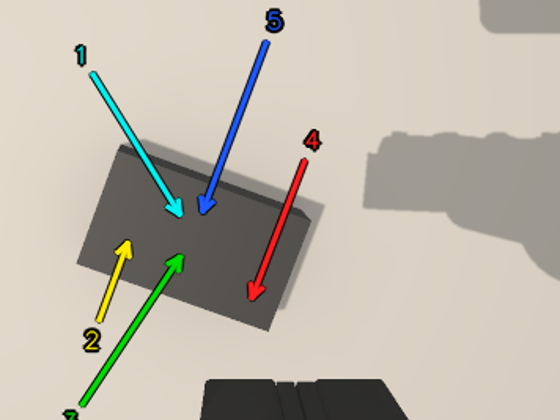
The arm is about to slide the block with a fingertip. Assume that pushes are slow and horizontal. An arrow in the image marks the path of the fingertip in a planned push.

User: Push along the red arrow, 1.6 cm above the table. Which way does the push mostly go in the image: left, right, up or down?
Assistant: down

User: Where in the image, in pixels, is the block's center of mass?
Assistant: (192, 235)

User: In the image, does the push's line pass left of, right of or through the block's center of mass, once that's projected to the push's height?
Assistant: Right of it

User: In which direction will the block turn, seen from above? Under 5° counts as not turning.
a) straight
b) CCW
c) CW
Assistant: c
